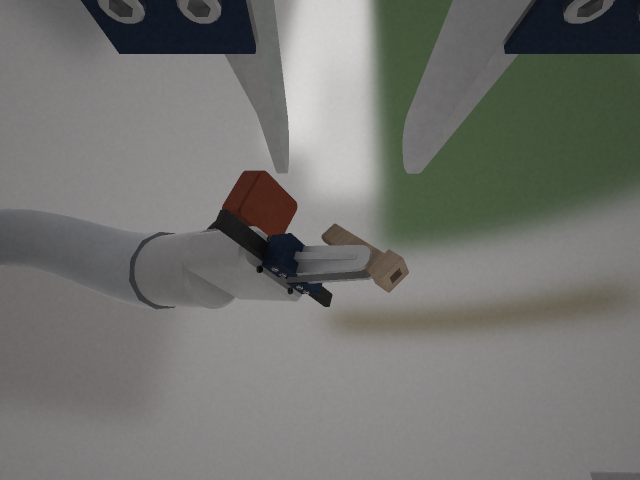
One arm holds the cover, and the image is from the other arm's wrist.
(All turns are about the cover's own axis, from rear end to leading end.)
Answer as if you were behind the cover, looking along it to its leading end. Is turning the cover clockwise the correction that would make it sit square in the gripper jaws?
yes
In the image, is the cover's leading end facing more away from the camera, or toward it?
toward
